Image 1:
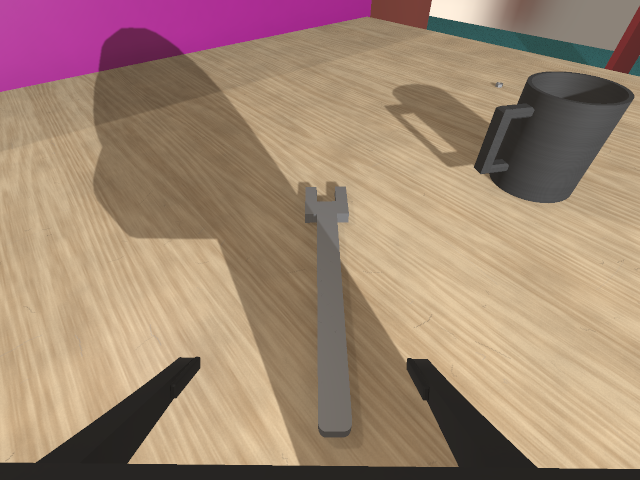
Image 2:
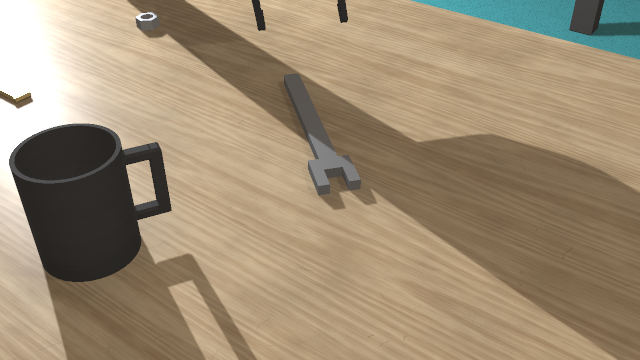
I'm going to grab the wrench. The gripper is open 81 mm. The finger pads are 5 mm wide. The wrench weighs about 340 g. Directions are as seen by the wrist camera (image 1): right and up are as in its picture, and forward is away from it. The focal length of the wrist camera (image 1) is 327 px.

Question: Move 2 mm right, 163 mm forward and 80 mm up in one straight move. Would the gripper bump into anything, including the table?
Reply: No

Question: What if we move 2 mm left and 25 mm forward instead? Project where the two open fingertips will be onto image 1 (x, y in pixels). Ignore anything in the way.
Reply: (215, 342) and (388, 343)
